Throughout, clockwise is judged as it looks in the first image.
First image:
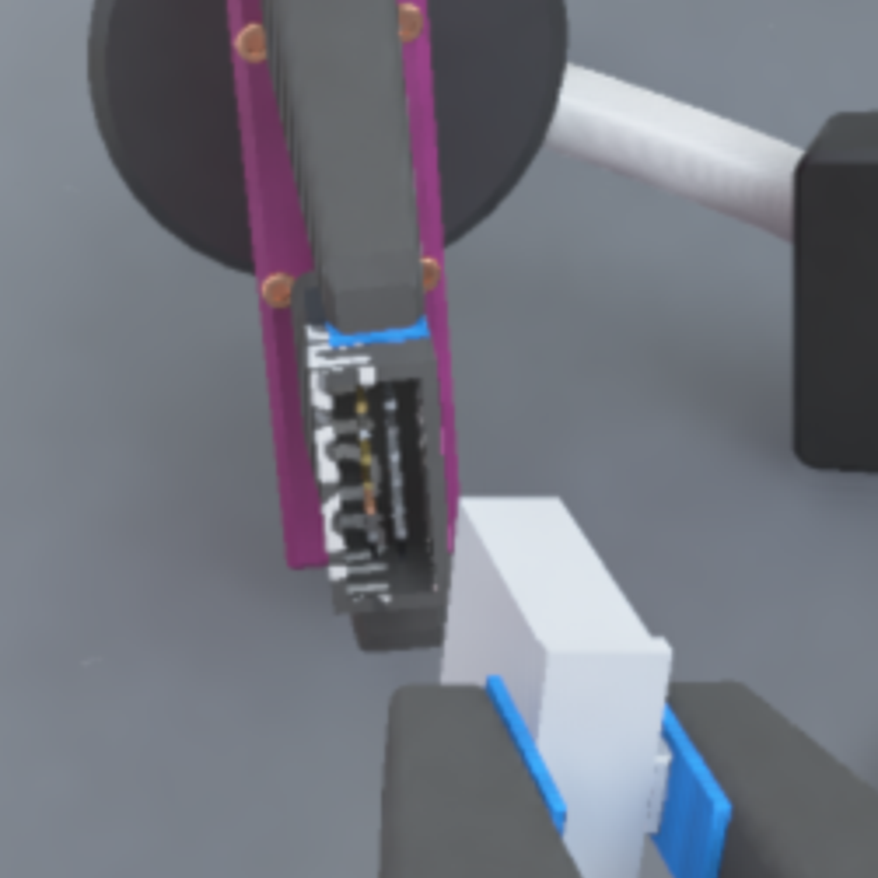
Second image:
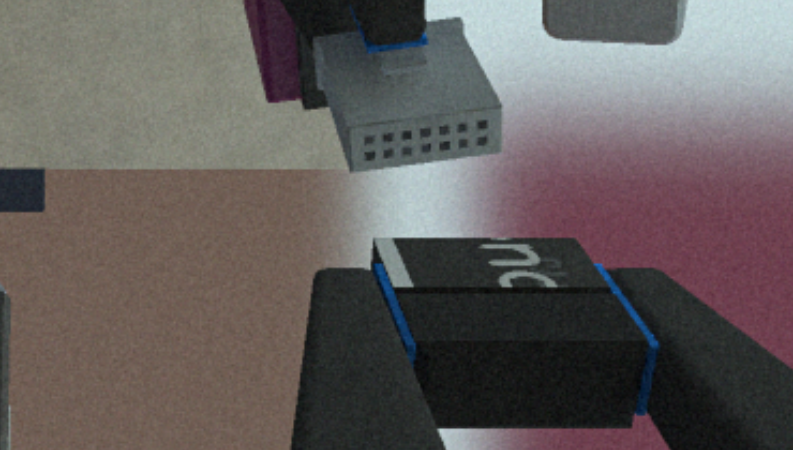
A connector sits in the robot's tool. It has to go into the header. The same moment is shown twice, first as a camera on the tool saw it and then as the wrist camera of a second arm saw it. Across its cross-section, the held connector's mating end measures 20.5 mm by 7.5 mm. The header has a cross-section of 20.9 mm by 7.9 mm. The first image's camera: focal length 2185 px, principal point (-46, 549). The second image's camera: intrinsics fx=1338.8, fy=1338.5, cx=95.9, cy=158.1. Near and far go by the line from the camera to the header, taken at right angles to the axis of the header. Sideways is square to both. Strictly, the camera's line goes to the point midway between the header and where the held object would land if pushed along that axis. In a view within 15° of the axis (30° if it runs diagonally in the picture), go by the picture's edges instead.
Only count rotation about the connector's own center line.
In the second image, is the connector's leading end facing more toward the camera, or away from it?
toward
